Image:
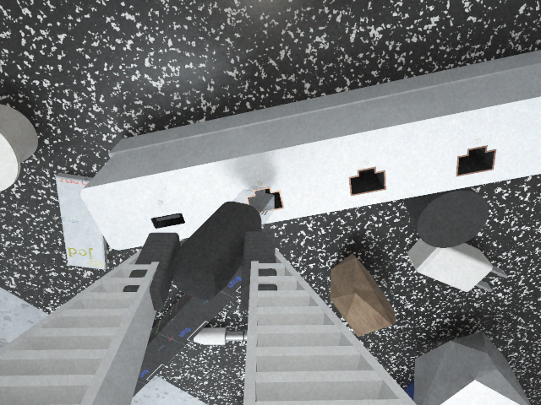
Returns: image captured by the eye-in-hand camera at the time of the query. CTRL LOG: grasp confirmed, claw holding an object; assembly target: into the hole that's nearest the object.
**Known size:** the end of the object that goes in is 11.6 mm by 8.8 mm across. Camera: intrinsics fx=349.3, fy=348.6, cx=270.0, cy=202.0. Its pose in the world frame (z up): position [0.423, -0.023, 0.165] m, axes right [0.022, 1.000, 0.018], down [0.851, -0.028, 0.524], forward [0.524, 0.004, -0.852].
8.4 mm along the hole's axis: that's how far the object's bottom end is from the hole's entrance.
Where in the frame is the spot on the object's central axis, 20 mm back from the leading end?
(234, 229)
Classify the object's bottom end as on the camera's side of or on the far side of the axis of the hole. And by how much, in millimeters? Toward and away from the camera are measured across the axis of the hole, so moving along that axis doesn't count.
6.3 mm to the camera's side
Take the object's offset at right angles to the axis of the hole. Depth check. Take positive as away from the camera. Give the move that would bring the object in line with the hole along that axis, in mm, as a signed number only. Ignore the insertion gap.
+6.3
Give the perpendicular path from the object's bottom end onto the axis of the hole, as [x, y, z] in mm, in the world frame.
[6.3, 2.0, 0.0]
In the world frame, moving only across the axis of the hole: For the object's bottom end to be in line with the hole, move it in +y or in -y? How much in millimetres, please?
2.0 mm +y
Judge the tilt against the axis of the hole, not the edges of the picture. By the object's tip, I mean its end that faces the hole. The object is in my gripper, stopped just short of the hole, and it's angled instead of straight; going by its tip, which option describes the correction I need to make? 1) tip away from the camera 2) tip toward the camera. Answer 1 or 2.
2
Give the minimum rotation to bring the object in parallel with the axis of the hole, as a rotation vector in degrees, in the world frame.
[-21, 3, 0]
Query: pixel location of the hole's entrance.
(265, 202)
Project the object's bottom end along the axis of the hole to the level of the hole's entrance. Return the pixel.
(259, 188)
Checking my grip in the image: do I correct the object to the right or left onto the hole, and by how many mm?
Right, 2.3 mm
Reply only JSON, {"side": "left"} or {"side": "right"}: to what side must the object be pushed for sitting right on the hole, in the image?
{"side": "right"}
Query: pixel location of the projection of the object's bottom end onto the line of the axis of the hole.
(265, 214)
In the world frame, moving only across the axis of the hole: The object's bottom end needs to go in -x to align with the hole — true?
no
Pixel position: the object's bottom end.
(259, 199)
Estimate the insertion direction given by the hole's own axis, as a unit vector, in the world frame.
[0.00, 0.00, -1.00]
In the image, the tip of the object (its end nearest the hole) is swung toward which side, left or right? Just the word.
right
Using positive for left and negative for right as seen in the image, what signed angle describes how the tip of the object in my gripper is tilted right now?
-21°
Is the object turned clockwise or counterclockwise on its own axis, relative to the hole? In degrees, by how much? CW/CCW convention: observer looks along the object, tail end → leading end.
12° clockwise
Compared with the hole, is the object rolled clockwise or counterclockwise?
clockwise
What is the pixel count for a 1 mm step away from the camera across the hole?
2.2
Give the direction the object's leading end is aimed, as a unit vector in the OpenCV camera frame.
[0.35, -0.46, 0.82]
